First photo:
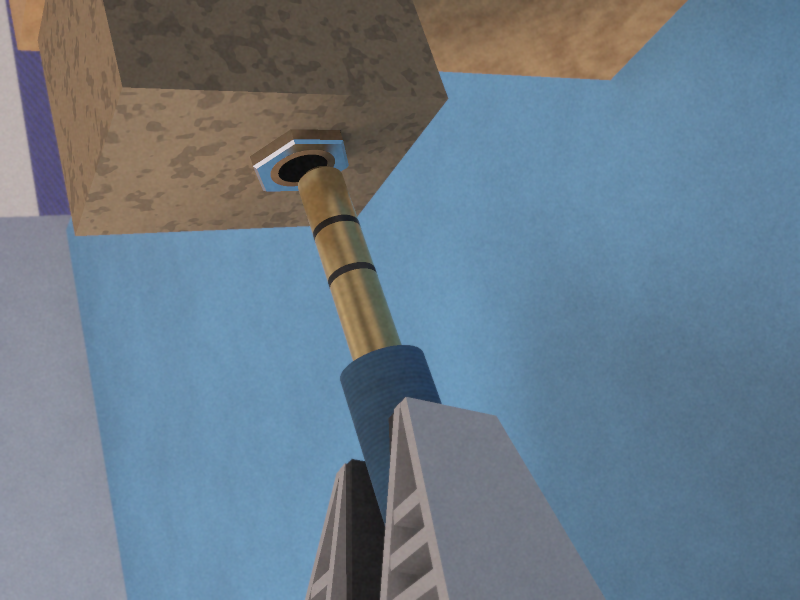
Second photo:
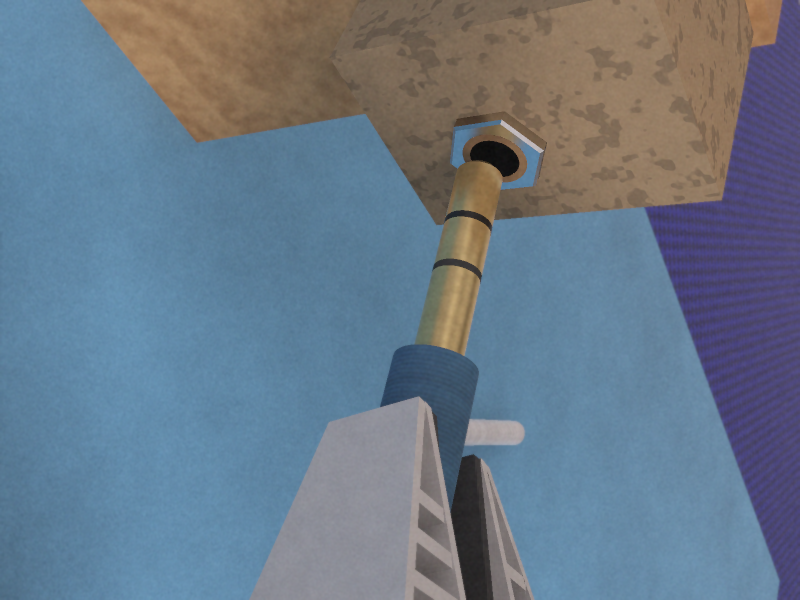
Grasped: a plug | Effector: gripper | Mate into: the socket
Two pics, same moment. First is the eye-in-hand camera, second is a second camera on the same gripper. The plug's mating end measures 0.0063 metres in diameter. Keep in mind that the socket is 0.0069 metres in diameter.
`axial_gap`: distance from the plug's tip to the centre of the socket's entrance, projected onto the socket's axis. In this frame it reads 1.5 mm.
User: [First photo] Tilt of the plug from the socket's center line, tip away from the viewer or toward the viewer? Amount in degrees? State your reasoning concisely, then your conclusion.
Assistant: If it were straight, the plug would be seen about 61° from end-on
It's seen about 54° from end-on
Its rear end leans 61 - 54 = 7° toward the viewer, so its tip points away from the viewer
Answer: away, 7°
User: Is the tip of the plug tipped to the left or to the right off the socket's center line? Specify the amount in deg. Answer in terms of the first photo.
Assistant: left, 1°
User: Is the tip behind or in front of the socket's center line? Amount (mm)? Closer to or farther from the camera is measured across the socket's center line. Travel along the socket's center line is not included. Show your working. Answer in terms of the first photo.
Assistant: The first photo: tip at (318, 176), socket at (302, 168)
The second photo: tip at (480, 170), socket at (494, 159)
Let g be the gap along the axis, d the offset away from the first photo's camera, and s the offset to the right in the first photo
s ≈ 1.7 mm
In the first photo it looks 1.6 mm out along the axis: 0.87 g + 0.49 d = 1.6
In the second photo it looks -1.2 mm across the axis (right is positive): -0.92 d - 0.39 s = -1.2
Solving: g = 1.5 mm, d = 0.6 mm
Answer: behind, 0.6 mm
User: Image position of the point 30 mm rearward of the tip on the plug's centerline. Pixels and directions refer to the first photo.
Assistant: (382, 367)
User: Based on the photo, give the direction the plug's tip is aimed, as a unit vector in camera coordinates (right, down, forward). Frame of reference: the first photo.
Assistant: [-0.29, -0.84, 0.46]
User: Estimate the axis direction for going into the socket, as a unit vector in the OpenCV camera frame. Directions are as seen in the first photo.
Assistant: [-0.28, -0.90, 0.34]
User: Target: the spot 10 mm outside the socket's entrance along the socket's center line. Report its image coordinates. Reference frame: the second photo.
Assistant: (474, 213)
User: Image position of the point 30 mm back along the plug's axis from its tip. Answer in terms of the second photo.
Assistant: (435, 365)
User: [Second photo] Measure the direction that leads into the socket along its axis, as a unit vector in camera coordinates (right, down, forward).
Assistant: [0.32, -0.79, 0.52]
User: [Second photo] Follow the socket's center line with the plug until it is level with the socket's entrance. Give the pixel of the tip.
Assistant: (483, 162)
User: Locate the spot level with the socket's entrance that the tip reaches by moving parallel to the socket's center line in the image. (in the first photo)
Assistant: (315, 166)
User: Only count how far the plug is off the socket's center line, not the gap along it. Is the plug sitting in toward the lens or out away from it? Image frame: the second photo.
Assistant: out
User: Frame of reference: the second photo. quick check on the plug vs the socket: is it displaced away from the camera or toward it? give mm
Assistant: away from the camera, 1.4 mm
